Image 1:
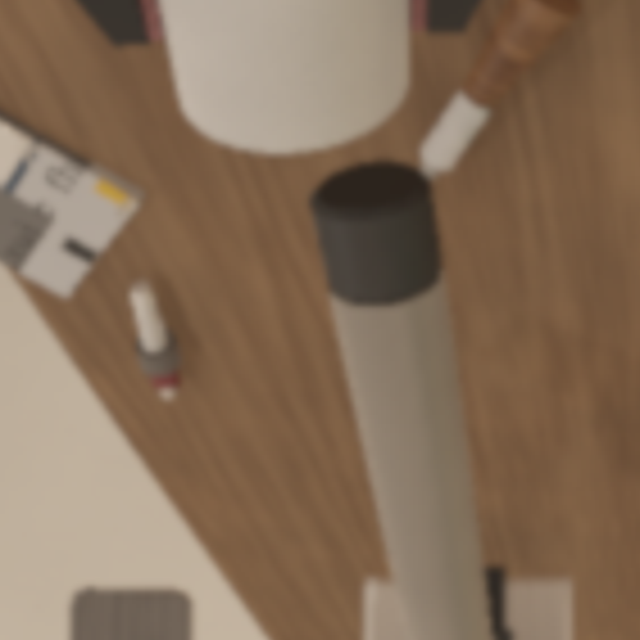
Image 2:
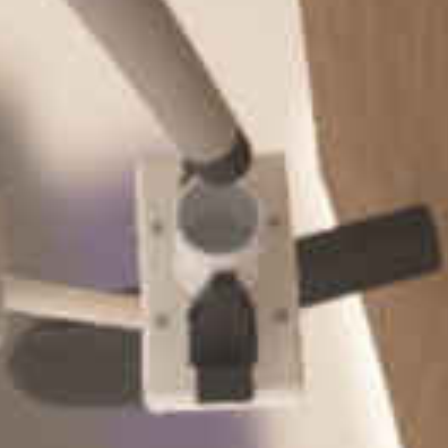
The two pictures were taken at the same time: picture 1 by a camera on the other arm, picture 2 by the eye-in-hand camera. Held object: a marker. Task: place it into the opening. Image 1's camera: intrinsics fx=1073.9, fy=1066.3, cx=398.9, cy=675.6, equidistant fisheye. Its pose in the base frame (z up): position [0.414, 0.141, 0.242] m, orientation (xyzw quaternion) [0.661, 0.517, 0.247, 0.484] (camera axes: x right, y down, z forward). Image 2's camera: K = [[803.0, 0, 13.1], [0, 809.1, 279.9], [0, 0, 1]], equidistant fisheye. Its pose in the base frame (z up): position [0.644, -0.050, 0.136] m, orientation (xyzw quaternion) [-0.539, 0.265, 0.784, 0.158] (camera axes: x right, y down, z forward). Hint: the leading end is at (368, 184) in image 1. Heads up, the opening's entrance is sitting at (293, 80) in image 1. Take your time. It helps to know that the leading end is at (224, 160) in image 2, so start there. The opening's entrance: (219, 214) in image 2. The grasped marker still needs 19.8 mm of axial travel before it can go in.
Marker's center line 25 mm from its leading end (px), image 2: (192, 110)

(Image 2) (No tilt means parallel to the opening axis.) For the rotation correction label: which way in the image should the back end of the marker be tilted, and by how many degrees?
Right, 18.1°

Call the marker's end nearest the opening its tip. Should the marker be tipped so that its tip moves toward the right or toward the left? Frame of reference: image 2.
Its tip should move toward the left.
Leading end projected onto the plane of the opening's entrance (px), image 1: (365, 68)
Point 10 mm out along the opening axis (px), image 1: (299, 141)

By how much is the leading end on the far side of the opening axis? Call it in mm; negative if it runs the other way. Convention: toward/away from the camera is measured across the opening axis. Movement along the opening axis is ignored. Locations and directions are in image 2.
8.2

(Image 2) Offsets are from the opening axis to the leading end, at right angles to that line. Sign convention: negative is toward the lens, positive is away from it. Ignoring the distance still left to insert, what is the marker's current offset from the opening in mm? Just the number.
8.2
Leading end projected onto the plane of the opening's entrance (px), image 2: (224, 186)
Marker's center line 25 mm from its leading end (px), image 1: (396, 336)
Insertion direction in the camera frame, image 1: [0.00, -0.32, -0.95]

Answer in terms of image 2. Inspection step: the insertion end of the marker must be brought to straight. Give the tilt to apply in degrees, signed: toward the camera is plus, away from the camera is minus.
-6.5°

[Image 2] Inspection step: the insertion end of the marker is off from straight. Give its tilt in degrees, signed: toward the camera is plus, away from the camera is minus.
6.5°
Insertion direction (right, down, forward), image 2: [0.23, 0.22, 0.95]
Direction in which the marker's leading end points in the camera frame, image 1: [-0.14, -0.58, -0.80]

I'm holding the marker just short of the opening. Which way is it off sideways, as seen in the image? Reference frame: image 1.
Right.

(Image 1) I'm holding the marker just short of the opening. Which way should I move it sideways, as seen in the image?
Left.
